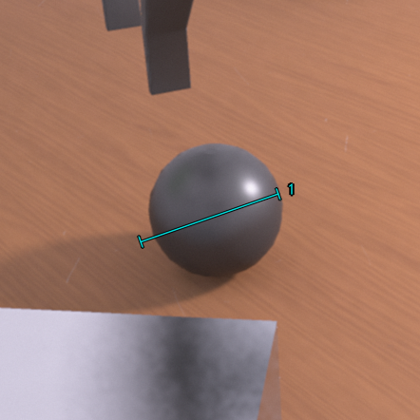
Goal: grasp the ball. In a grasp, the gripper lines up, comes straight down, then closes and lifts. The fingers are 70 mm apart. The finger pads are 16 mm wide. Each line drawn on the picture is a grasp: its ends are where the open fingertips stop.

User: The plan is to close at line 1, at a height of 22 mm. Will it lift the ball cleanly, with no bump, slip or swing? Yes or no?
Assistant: Yes
